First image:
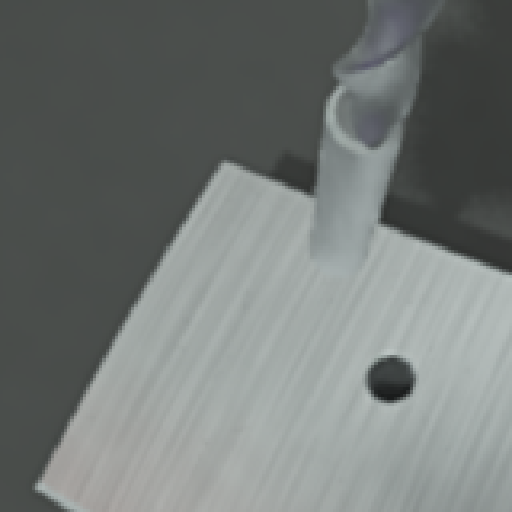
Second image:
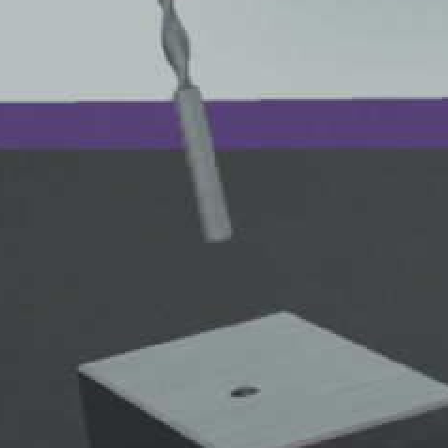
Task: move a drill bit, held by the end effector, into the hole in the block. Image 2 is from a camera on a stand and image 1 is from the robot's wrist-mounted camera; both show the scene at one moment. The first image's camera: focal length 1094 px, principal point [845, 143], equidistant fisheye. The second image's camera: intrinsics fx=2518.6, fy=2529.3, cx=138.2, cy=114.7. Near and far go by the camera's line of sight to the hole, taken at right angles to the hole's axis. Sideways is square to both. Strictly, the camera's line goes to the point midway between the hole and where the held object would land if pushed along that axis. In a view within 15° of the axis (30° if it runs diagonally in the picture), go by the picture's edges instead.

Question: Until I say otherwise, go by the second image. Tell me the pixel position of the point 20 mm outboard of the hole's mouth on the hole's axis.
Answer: [230, 300]
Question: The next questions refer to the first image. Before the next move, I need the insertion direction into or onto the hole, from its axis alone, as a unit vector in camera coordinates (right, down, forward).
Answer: [-0.19, 0.56, 0.81]
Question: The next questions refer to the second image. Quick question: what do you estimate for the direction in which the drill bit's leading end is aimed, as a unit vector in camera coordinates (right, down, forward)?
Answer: [0.21, 0.97, -0.13]
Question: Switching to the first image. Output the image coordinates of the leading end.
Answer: [338, 250]
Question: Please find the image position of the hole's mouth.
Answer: [390, 378]
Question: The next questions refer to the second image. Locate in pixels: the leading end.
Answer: [219, 241]
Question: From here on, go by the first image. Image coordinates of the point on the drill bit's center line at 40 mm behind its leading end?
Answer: [377, 67]
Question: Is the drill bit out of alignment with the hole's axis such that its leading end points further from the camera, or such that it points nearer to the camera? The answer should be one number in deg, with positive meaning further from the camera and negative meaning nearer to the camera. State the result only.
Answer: 16
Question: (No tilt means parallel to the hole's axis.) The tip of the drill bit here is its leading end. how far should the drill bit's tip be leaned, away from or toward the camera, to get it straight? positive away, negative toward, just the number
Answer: -16°
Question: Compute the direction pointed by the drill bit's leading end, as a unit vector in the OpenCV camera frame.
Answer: [-0.47, 0.38, 0.79]
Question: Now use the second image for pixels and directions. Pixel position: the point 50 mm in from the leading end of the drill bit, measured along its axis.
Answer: [168, 10]
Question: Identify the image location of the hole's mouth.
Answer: [243, 391]
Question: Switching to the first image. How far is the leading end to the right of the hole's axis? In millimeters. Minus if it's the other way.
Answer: 0.6
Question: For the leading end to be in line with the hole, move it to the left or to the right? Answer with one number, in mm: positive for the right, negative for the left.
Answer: -0.6
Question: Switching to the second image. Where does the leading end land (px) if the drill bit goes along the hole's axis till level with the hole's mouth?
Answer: [241, 391]
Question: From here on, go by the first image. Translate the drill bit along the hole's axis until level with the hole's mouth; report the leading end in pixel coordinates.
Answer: [394, 376]
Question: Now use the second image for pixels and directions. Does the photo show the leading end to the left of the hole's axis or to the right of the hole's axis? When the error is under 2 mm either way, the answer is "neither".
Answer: neither
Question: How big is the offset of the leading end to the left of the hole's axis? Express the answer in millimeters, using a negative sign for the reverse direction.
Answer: 0.5
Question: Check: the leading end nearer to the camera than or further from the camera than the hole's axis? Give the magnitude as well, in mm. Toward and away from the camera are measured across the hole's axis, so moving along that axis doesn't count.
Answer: Further, 0.2 mm
